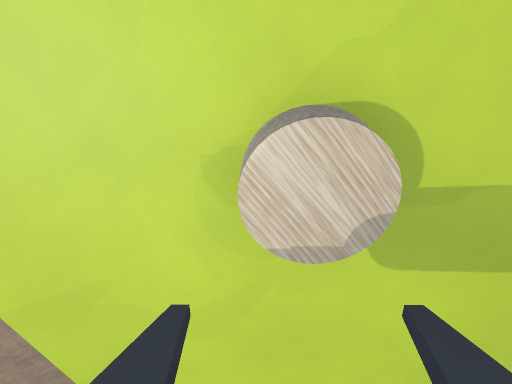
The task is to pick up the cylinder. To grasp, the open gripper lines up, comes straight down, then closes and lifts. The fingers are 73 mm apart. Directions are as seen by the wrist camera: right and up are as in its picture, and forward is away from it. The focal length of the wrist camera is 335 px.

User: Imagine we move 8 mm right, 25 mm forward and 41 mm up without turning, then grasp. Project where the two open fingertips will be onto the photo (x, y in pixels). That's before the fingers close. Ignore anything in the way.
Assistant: (221, 191) and (396, 190)

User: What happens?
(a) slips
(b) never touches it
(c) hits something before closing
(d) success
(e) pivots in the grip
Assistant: d

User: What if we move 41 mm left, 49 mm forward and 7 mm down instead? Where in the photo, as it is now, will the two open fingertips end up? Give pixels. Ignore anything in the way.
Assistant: (125, 288) and (273, 288)

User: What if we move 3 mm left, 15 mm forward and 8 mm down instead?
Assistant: (190, 317) and (378, 317)

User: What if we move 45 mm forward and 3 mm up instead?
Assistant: (208, 271) and (361, 271)
